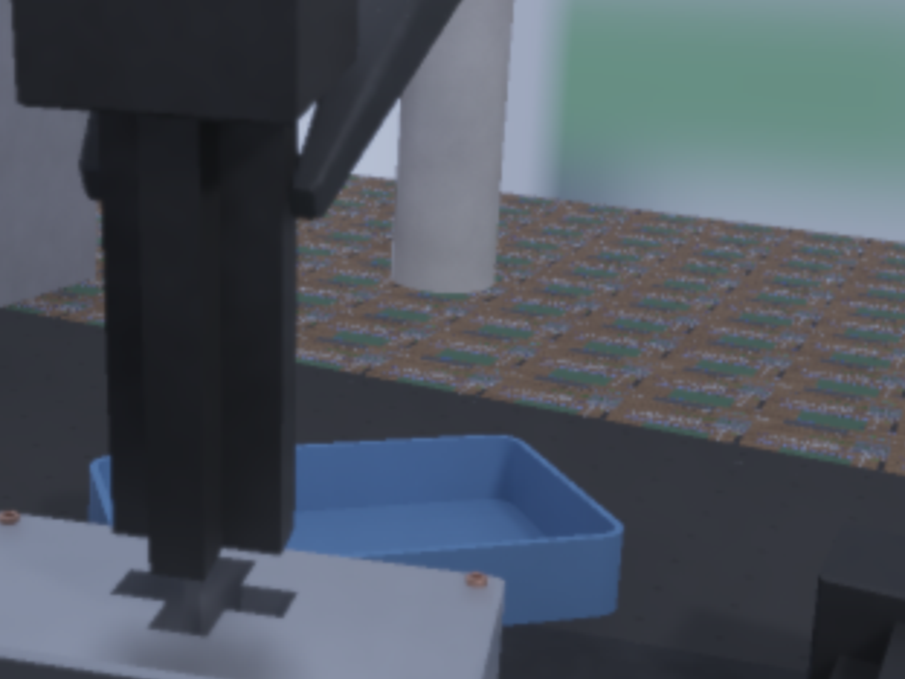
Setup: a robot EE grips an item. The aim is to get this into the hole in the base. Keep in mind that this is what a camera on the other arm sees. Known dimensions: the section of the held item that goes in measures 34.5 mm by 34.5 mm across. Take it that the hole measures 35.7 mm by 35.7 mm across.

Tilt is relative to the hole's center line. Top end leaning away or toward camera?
toward

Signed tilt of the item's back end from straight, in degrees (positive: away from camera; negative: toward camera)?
-8.0°

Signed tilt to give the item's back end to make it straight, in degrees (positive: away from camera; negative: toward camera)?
+8.0°

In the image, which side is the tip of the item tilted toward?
Right
